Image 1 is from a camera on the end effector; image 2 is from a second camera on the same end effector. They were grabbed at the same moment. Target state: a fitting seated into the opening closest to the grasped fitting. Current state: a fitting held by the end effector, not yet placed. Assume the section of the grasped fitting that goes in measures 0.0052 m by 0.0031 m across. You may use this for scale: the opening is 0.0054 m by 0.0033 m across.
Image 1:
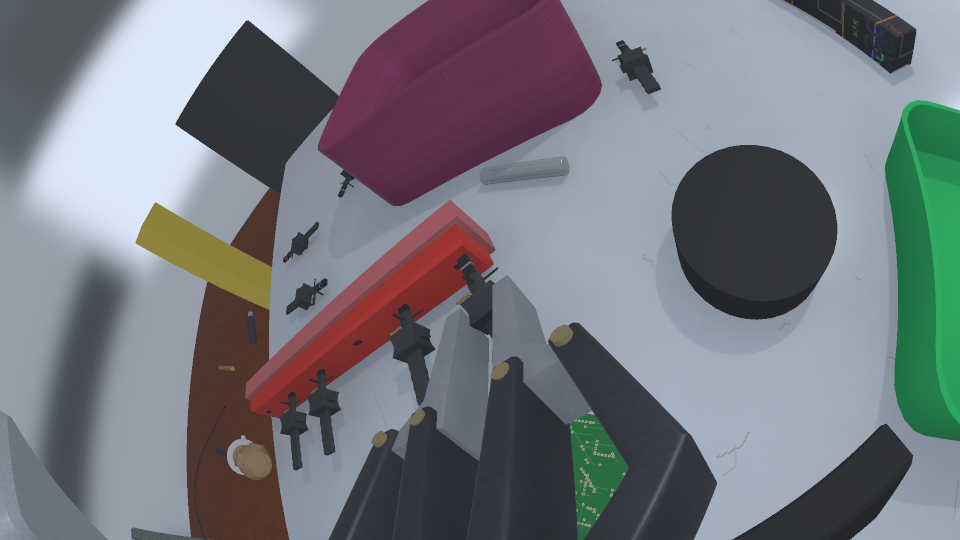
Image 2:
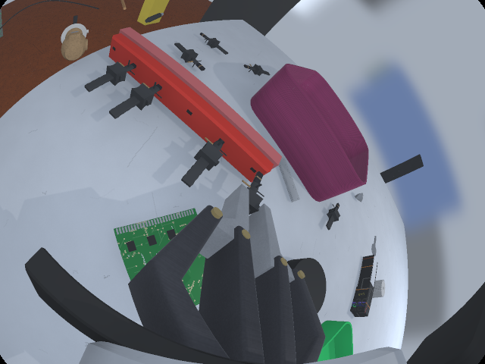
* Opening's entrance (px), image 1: x=459, y=265
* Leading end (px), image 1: x=462, y=258
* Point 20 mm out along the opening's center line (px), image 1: x=473, y=299
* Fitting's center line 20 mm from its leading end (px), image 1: x=480, y=292
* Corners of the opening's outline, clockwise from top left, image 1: x=452, y=267, x=462, y=260, x=466, y=263, x=457, y=270
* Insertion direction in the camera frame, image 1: [-0.30, -0.71, 0.63]
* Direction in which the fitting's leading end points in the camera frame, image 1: [-0.37, -0.68, 0.63]
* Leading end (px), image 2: x=260, y=173
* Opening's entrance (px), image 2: x=253, y=170
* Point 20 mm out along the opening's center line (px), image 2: x=243, y=186
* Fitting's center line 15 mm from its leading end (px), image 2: x=254, y=187
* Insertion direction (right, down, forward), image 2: [0.39, -0.68, 0.62]
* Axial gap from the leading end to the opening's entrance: 3 mm
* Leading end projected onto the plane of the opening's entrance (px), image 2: x=261, y=171
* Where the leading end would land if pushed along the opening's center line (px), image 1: x=460, y=253
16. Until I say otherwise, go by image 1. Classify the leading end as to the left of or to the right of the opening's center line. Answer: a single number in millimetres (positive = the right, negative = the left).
2
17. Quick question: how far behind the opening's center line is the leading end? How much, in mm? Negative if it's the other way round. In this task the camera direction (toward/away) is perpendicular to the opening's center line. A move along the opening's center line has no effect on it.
-7
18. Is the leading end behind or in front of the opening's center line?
In front
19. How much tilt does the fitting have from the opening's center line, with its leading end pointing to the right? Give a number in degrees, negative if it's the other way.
-4
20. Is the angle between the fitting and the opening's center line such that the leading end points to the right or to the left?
Left
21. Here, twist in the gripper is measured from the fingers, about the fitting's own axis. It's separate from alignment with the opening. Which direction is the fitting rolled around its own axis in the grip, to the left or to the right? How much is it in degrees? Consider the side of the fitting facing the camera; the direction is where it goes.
Can't tell exactly from this view: somewhere between 27° left and 4° right. I'd look again from closer, or from another side.
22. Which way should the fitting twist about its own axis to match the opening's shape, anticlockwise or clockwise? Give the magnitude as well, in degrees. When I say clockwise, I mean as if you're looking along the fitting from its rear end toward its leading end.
Can't tell exactly from this view: probably between 15° clockwise and 15° anticlockwise. I'd look again from closer, or from another side.
